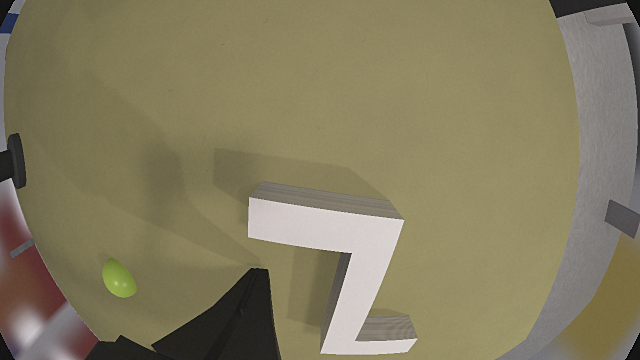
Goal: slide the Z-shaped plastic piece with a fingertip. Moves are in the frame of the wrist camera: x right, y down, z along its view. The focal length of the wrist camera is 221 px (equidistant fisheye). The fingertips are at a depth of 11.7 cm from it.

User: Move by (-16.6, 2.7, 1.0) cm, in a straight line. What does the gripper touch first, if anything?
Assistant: The dome
